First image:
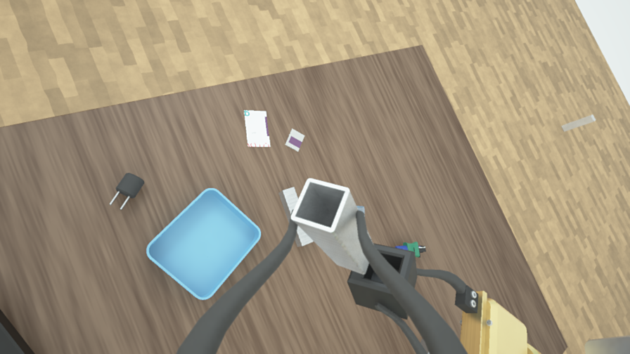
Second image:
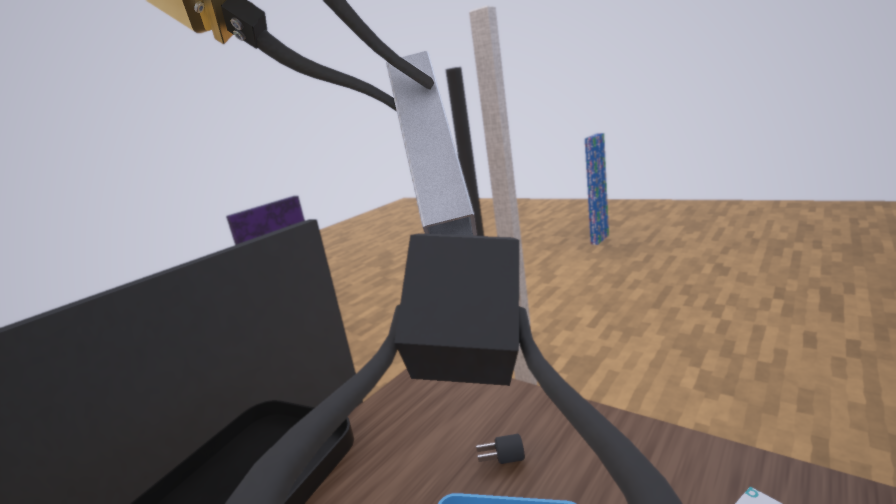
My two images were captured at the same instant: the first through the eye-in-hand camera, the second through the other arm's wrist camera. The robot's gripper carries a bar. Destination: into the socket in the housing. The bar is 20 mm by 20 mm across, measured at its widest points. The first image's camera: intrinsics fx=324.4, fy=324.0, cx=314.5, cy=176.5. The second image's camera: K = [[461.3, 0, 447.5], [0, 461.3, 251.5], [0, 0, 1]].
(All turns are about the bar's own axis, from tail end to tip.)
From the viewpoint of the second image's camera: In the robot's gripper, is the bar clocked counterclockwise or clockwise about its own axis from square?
counterclockwise

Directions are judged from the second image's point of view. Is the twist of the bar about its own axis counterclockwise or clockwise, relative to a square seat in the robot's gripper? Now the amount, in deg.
counterclockwise, 20.2°
